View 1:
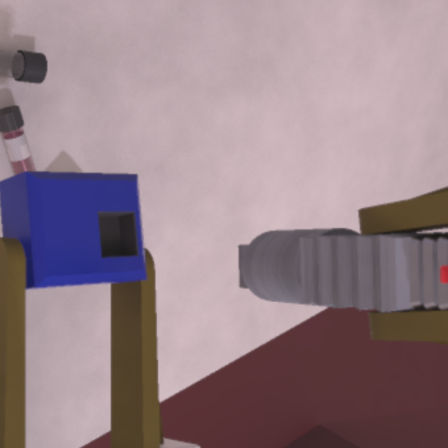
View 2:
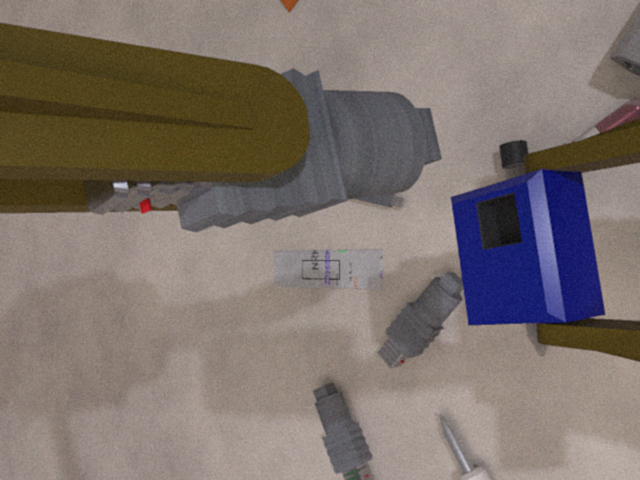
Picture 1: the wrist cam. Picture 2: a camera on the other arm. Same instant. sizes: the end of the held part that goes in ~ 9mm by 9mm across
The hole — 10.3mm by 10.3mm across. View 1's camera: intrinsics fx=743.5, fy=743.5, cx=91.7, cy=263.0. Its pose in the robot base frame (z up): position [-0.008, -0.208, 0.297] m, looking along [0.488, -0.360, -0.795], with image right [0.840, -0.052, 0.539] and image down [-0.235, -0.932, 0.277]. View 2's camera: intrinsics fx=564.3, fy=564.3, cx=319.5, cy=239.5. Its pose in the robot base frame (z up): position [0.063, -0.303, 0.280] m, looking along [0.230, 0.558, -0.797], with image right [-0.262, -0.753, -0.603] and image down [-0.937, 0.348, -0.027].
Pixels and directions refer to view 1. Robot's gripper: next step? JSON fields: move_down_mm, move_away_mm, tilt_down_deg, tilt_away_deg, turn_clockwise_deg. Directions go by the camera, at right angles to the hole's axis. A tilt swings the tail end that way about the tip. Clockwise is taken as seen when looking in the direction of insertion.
{"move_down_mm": -11.5, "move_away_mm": -12.1, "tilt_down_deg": -5, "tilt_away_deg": 8, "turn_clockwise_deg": 0}

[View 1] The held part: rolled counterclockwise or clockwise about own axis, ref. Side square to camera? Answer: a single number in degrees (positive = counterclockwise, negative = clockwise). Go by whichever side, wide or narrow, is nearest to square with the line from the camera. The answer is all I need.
+4
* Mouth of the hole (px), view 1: (118, 234)
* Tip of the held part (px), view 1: (255, 265)
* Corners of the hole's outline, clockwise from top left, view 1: (98, 213), (134, 212), (137, 255), (102, 256)
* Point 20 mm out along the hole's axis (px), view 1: (172, 223)
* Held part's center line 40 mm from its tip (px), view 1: (411, 270)
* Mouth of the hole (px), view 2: (498, 221)
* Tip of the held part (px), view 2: (417, 141)
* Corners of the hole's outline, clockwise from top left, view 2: (477, 203), (513, 193), (520, 241), (483, 248)
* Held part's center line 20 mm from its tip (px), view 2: (332, 146)
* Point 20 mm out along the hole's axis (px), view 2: (430, 223)
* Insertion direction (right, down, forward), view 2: [0.85, -0.03, 0.53]
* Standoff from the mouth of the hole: 30 mm
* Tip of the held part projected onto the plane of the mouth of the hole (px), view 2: (529, 150)
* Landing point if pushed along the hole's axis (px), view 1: (165, 275)
